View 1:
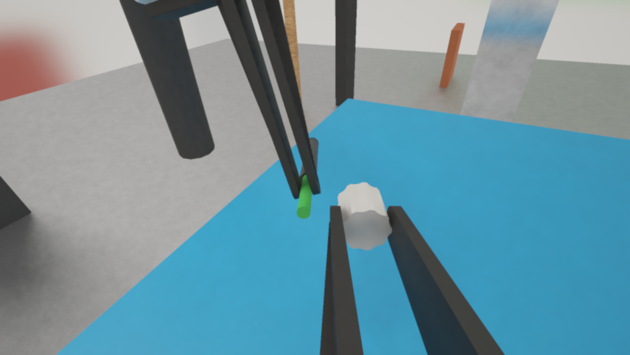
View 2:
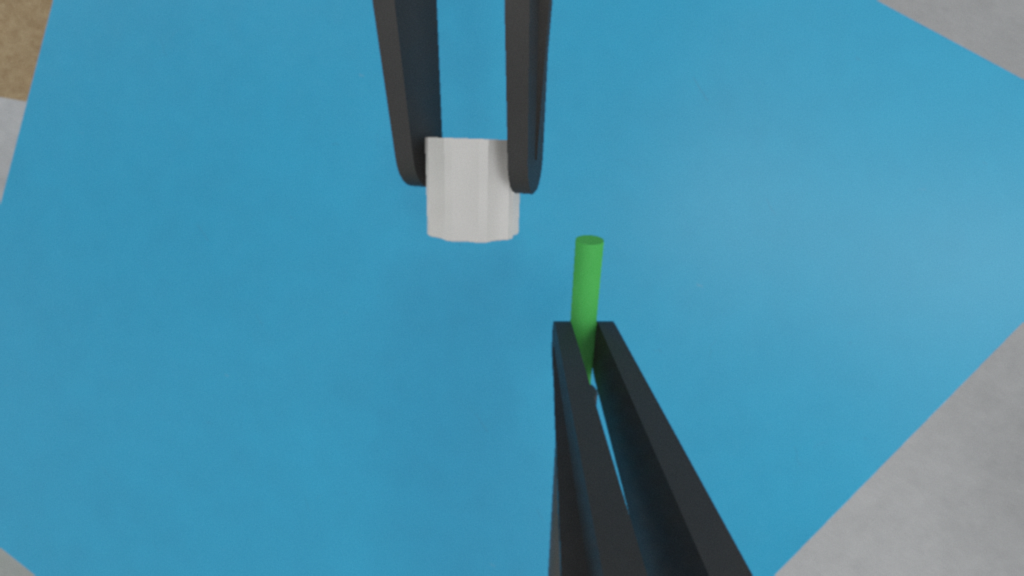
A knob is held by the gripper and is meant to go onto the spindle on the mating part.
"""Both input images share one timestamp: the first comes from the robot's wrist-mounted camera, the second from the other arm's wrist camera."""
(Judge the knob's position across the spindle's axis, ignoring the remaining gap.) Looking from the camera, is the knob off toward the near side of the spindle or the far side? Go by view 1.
Near side

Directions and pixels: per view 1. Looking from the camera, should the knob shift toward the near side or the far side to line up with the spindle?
Far side

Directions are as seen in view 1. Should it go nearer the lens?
No

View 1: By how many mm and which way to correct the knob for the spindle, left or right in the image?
30.1 mm left

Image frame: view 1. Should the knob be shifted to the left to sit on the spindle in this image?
Yes

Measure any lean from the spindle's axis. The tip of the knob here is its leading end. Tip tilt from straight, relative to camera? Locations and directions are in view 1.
9° toward the camera.

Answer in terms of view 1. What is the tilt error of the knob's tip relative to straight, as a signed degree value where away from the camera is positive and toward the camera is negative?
-9°

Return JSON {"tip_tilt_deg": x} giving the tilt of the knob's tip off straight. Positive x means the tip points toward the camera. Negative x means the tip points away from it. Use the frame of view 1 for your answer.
{"tip_tilt_deg": 9}
